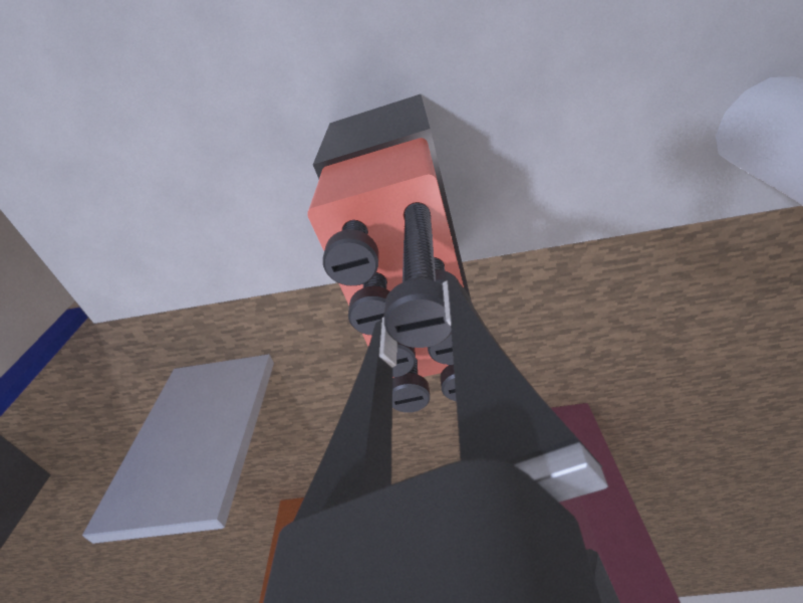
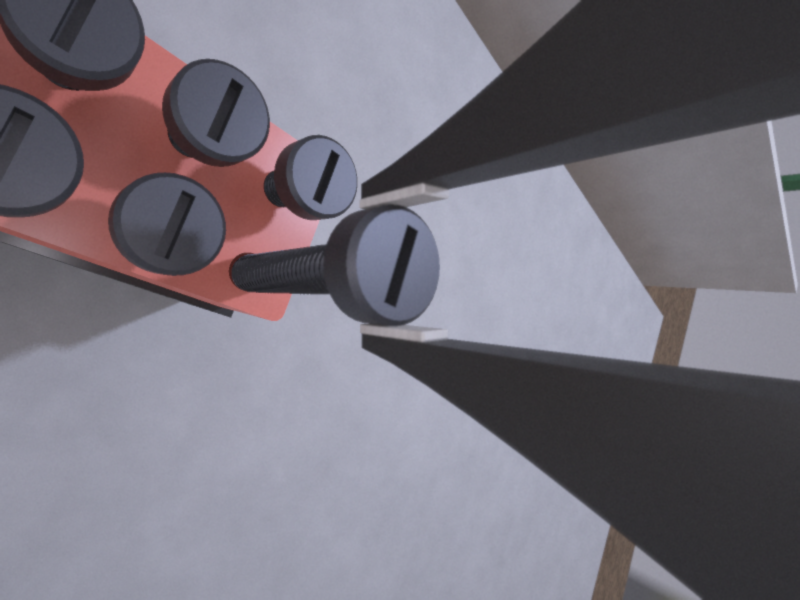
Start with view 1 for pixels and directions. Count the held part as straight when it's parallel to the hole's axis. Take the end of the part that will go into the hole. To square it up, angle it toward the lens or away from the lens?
Away from the lens
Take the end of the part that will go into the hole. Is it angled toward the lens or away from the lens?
Toward the lens
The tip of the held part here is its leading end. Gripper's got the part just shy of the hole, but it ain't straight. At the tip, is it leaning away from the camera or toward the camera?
Toward
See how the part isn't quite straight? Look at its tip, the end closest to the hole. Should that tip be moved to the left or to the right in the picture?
Left
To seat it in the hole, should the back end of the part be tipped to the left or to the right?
right
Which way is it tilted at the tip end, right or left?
right
